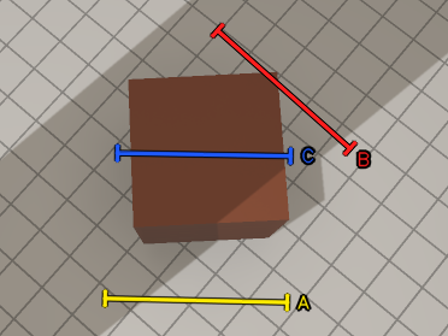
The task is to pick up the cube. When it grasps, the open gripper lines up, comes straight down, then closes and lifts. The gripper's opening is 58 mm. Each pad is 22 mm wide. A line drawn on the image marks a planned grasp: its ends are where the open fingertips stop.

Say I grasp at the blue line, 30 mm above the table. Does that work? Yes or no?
Yes
